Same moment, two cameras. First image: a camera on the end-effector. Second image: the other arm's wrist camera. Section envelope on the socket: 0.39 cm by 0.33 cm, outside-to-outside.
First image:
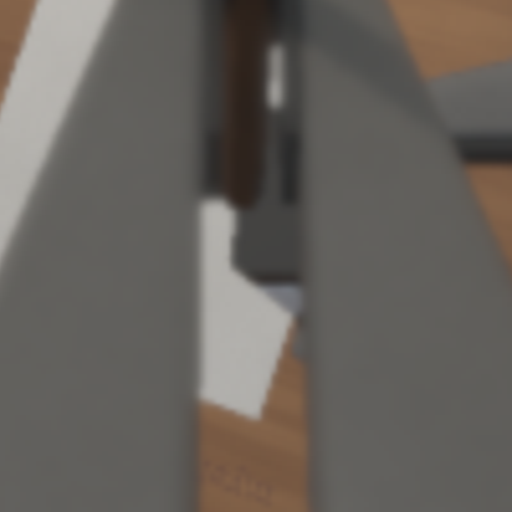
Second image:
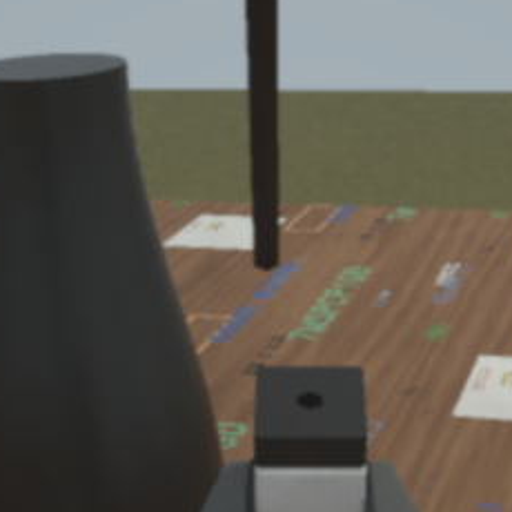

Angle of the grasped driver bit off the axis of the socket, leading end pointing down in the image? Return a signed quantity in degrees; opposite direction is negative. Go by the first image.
-2
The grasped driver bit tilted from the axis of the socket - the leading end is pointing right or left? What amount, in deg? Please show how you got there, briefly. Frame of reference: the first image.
Leading end at (240, 192)
30 mm back along its center line: (245, 91)
If it were straight, that would be at (117, 84)
The difference has a component of 122.7 px right
At about 13.97 px/mm, that's 122.7 / 13.97 = 8.8 mm
Its rear end leans asin(8.8 / 30) = 17° that way, so its leading end points left
Final answer: 17 degrees left
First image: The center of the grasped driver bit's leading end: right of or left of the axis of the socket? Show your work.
Leading end at (240, 192), socket at (322, 190)
Gap along the axis ≈ 21.2 mm
Pushed straight in, it lands at (312, 254)
Its miss has a component of 10.7 px left
Scale that way ≈ 11.5 px/mm
Offset = 10.7 / 11.5 = 0.9 mm
Final answer: left
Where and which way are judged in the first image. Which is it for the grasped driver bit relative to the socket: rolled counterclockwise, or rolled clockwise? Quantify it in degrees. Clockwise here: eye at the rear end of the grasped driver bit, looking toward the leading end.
Can't tell exactly from this view: probably between 4 degrees clockwise and 26 degrees counterclockwise. I'd look again from closer, or from another side.
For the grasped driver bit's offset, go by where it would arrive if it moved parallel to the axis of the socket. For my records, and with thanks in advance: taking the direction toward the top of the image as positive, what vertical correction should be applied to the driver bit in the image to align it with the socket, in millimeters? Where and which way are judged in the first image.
+5.5 mm
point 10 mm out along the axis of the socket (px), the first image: (290, 160)
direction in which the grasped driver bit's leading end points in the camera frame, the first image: [0.00, 0.34, 0.94]
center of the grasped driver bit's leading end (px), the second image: (266, 261)
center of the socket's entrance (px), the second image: (310, 400)
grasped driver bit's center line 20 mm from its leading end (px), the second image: (263, 141)
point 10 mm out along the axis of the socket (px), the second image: (310, 338)
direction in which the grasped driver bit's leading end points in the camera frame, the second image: [0.00, 0.55, 0.83]
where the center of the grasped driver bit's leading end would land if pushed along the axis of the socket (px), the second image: (268, 398)
